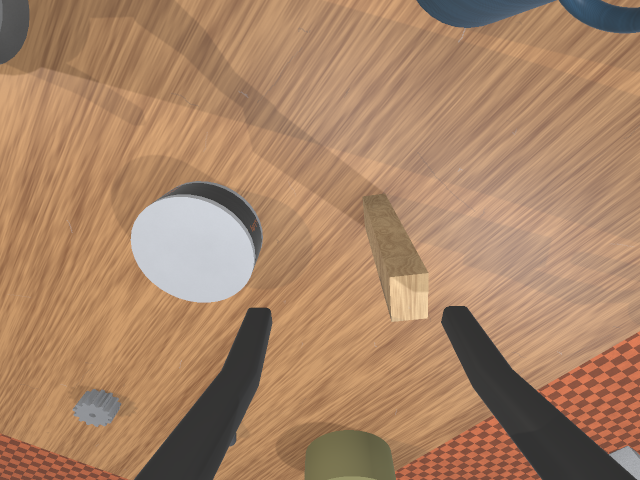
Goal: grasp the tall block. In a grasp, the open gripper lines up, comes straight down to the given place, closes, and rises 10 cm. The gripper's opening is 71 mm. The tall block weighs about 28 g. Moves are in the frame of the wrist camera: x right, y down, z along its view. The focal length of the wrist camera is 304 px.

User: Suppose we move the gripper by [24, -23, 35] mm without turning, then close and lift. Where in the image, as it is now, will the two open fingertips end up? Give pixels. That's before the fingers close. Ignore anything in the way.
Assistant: [326, 256] and [460, 255]

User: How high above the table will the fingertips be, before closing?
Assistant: 78 mm

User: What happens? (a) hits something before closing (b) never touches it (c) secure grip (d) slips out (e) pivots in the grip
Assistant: c
